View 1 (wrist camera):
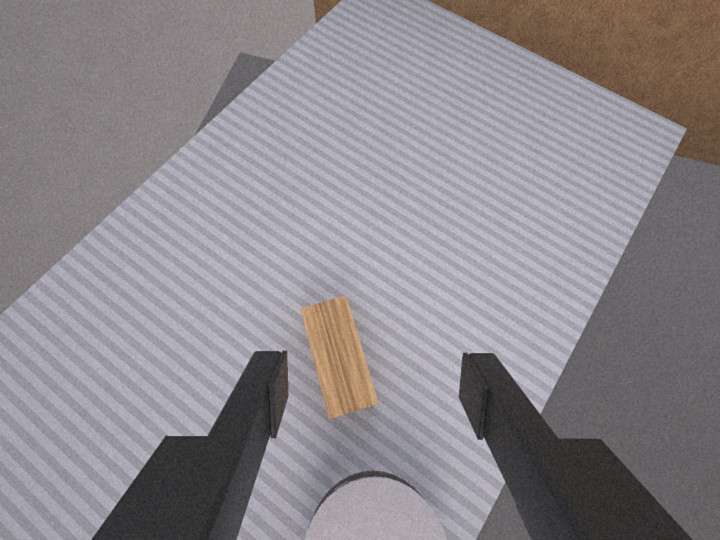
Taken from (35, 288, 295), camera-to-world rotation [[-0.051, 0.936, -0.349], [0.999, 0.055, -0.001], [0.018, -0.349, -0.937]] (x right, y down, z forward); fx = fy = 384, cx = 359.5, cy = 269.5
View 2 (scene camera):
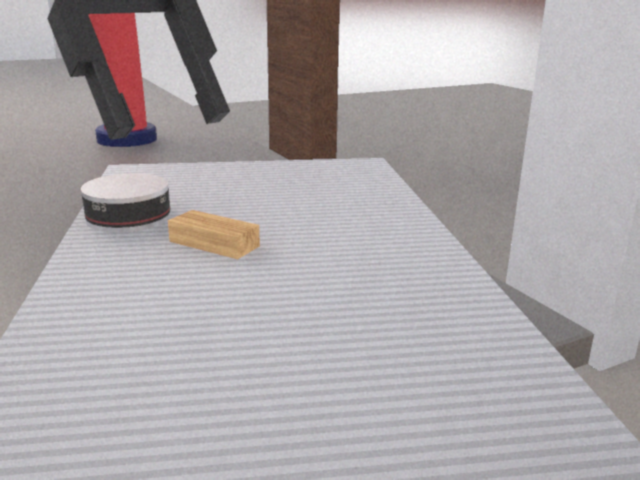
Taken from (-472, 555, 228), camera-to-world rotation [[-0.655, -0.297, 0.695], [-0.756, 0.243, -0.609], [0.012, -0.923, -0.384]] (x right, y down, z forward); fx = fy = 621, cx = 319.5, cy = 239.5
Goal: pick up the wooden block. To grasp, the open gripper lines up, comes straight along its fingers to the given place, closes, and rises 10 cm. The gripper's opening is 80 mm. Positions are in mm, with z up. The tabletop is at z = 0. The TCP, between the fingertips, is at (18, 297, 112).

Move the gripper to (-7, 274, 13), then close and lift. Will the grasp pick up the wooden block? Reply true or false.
true

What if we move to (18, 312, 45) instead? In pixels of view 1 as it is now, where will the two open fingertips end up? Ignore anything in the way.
(327, 384) and (454, 386)

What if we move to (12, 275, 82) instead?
(257, 365) and (405, 366)

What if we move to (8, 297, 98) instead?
(294, 357) and (452, 358)

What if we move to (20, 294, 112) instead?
(279, 377) and (452, 379)
